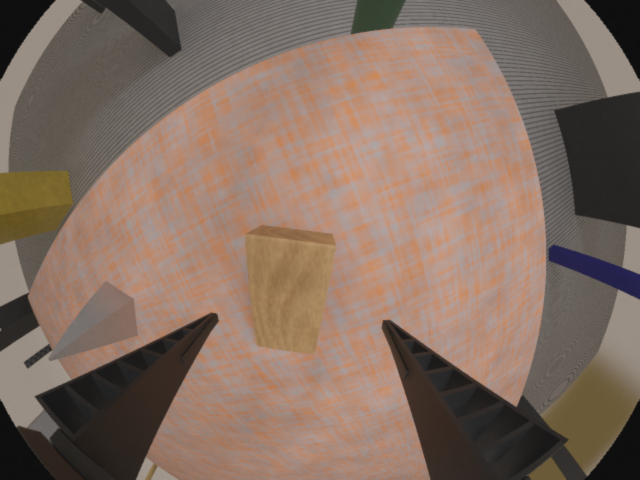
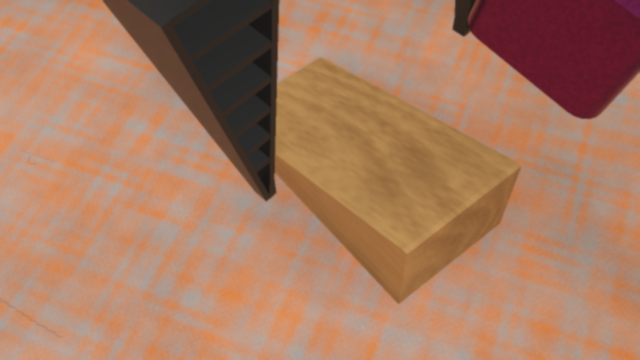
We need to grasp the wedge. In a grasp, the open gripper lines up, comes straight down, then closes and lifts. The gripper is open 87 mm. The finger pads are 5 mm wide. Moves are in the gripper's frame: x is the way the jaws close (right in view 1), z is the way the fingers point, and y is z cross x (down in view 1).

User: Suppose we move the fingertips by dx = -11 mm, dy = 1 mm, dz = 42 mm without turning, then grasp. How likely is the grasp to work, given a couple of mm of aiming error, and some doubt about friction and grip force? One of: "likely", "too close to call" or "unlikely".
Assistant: too close to call

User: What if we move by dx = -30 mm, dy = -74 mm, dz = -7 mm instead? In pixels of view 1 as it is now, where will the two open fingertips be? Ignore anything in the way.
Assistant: (152, 179) and (329, 169)

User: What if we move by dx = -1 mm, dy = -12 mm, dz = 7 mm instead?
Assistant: (218, 292) and (378, 298)

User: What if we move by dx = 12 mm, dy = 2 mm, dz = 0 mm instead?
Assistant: (239, 323) and (402, 326)
